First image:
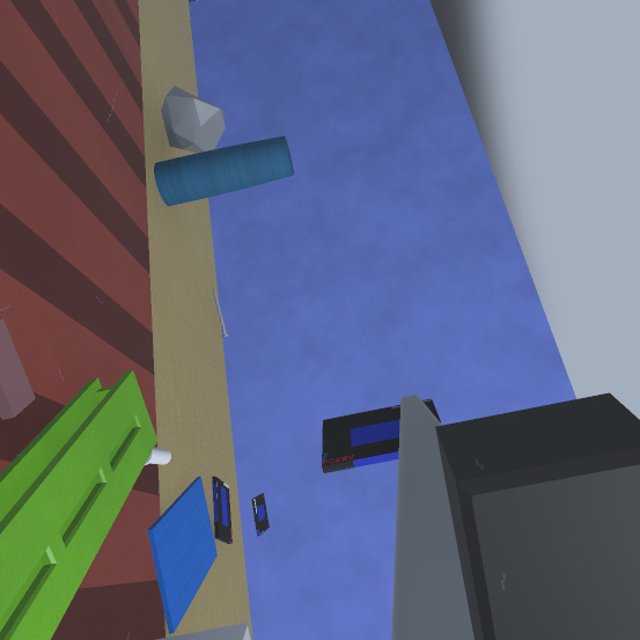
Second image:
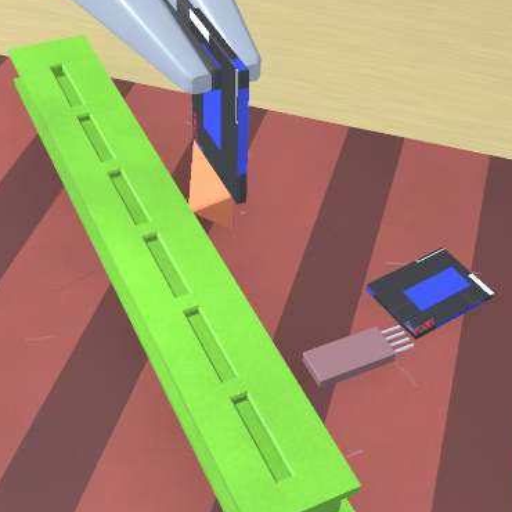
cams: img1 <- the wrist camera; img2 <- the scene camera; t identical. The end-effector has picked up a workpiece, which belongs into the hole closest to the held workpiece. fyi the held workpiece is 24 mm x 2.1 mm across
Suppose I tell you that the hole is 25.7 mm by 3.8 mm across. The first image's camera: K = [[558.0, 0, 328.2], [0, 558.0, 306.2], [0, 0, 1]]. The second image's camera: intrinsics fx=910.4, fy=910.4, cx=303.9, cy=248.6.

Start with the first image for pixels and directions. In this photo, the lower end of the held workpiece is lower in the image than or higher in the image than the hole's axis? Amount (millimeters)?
2.9 mm higher
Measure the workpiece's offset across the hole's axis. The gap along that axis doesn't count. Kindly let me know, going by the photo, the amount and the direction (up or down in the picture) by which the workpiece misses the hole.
Up, 2.9 mm
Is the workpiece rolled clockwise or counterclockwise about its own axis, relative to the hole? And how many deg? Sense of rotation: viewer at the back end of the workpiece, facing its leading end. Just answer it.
0 degrees
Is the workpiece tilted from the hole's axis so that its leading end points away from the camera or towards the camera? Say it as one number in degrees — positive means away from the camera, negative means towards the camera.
1
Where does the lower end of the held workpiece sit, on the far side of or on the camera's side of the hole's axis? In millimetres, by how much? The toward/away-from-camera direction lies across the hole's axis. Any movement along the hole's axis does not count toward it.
5.3 mm to the far side
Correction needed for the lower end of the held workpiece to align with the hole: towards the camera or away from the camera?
towards
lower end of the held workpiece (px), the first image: [322, 444]
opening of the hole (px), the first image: [85, 504]
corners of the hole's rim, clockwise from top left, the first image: [100, 470], [105, 481], [66, 543], [61, 531]
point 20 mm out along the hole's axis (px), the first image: [157, 489]
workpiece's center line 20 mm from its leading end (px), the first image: [396, 430]
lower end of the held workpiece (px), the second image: [218, 169]
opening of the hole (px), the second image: [210, 342]
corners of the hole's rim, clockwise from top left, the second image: [185, 311], [198, 307], [236, 375], [223, 380]
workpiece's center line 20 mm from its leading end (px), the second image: [218, 91]
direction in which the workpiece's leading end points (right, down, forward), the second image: [-0.06, 0.72, 0.69]
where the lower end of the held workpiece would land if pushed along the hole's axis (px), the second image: [218, 358]
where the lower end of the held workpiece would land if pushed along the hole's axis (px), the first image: [94, 491]
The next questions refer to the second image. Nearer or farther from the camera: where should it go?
farther
